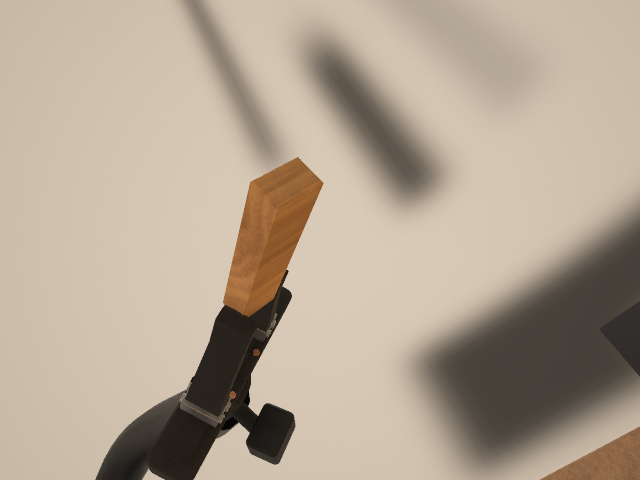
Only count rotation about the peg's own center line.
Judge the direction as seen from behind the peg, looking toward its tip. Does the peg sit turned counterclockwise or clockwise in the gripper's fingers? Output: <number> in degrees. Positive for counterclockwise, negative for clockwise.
22.3
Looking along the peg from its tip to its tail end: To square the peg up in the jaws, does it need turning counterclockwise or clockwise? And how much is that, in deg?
22.3 degrees counterclockwise
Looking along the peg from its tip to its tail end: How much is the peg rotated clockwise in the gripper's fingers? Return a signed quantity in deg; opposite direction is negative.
22.3
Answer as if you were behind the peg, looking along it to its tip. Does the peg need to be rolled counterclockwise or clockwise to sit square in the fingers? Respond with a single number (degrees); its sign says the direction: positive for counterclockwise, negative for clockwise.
-22.3
